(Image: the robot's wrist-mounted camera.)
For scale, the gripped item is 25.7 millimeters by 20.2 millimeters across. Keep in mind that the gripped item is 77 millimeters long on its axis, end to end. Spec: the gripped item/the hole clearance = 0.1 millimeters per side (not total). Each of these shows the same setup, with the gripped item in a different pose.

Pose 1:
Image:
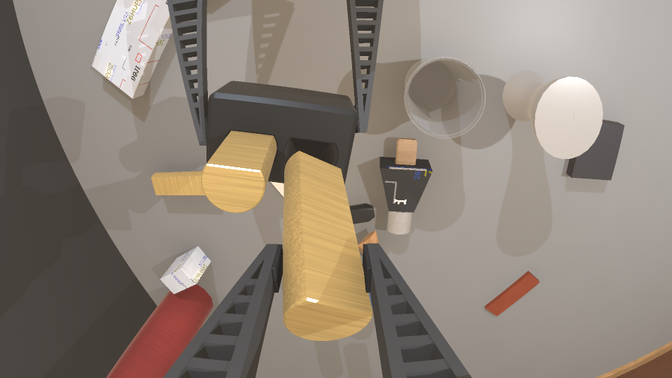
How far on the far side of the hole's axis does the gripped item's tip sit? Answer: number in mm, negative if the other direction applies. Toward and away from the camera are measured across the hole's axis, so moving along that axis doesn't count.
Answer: 1.6
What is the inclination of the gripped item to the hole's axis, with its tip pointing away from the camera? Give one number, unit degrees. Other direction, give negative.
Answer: -9.0
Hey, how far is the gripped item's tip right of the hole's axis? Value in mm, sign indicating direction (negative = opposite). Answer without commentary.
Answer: 1.1
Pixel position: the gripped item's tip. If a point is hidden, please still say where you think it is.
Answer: [312, 171]
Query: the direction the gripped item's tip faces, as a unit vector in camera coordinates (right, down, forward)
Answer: [-0.11, -0.59, 0.80]

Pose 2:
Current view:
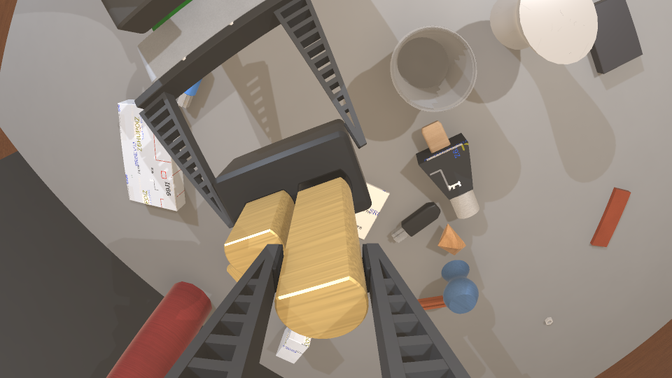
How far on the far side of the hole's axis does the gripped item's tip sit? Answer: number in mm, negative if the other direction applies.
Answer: 0.1
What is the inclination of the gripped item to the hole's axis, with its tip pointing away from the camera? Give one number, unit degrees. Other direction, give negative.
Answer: -0.4
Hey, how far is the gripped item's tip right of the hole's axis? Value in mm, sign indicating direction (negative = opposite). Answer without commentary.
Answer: -0.1
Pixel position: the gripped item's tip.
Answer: [324, 197]
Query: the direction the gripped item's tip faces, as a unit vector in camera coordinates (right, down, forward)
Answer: [-0.02, -0.37, 0.93]

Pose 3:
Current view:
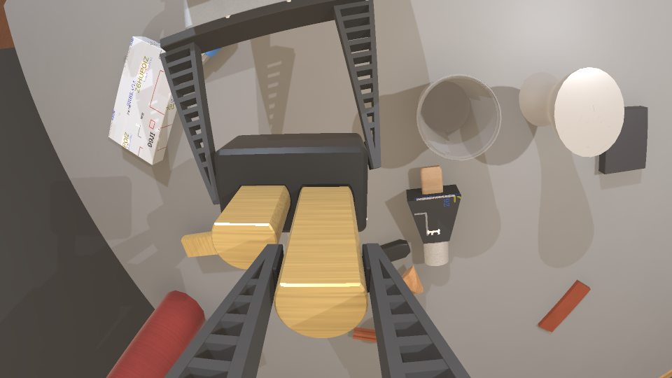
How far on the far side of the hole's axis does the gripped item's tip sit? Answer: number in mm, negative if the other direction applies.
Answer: 0.0
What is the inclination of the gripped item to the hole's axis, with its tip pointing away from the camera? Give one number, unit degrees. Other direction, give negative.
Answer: 0.0
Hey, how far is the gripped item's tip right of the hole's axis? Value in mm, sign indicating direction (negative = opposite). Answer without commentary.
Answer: 0.0
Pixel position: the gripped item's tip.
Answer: [325, 201]
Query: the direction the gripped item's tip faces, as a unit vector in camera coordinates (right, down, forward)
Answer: [-0.01, -0.34, 0.94]

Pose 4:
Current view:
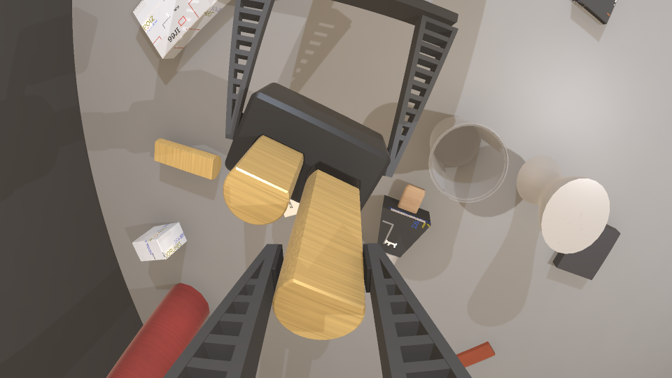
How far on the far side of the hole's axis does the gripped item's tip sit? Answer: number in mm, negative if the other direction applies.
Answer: 0.1
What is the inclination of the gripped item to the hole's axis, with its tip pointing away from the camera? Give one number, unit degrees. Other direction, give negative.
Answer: 0.0
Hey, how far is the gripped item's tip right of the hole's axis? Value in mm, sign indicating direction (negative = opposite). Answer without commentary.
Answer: -0.1
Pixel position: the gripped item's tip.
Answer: [331, 191]
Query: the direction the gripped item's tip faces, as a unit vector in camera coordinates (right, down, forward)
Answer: [0.04, -0.42, 0.91]

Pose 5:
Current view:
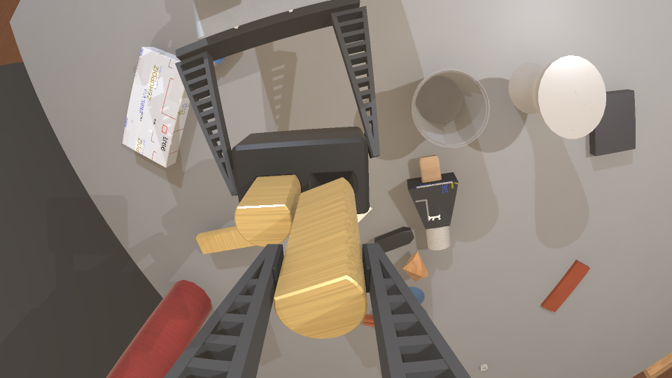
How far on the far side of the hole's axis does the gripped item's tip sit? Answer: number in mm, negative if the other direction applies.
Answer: -1.9
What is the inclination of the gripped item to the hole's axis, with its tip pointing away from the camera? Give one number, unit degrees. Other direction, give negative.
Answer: -1.5
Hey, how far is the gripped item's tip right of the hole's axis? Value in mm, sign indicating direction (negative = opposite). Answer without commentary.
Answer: -2.4
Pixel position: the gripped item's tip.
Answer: [327, 198]
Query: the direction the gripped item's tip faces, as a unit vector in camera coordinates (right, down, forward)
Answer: [0.00, -0.36, 0.93]

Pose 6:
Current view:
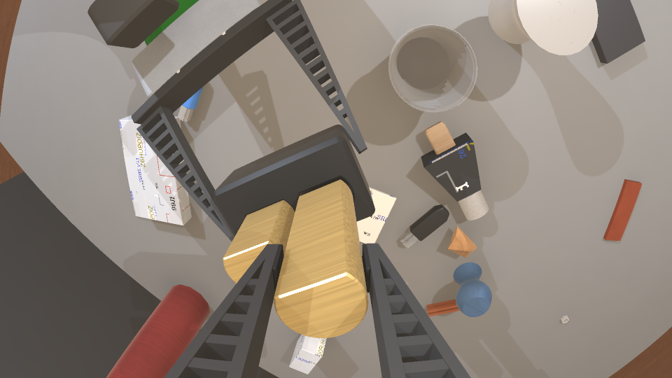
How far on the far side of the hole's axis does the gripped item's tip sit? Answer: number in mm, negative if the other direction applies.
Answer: 0.0
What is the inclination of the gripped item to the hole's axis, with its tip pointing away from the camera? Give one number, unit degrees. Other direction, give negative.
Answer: 0.1
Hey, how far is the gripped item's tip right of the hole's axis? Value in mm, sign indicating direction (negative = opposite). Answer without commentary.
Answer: 0.0
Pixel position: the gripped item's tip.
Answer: [325, 201]
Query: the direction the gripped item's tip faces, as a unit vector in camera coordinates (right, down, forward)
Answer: [-0.01, -0.34, 0.94]

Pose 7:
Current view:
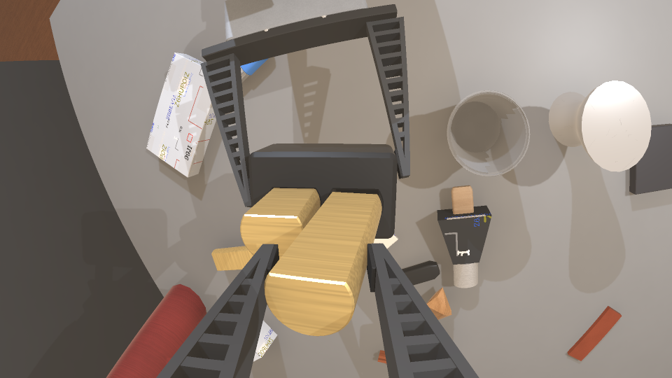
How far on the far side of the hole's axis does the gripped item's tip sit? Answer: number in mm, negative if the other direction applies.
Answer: 0.0
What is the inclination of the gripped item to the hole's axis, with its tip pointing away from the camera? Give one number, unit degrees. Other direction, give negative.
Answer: -3.4
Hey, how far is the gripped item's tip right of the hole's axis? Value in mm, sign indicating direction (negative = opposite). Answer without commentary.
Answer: 0.0
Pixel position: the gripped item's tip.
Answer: [354, 207]
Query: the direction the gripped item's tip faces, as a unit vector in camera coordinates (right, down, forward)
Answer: [0.22, -0.28, 0.94]
